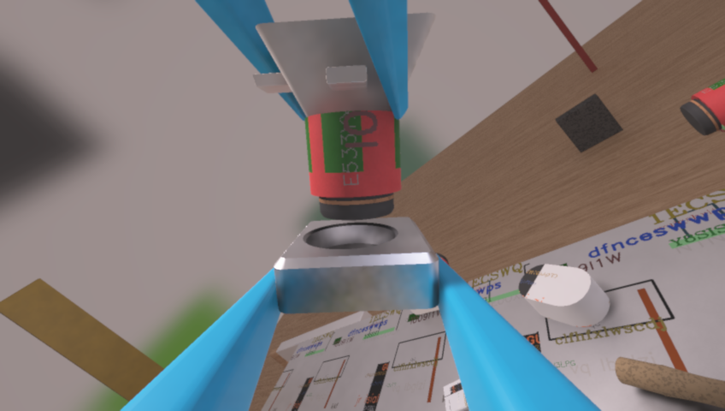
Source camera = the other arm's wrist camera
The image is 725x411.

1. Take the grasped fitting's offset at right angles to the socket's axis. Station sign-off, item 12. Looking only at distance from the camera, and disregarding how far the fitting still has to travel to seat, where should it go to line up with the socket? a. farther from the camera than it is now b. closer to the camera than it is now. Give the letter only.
b

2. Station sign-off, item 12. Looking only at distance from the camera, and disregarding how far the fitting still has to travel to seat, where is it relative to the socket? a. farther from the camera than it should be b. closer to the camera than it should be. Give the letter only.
a

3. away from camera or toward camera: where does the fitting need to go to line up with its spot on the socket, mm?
toward camera, 12.3 mm

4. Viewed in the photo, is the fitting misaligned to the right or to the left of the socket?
Right

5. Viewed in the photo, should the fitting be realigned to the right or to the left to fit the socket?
Left
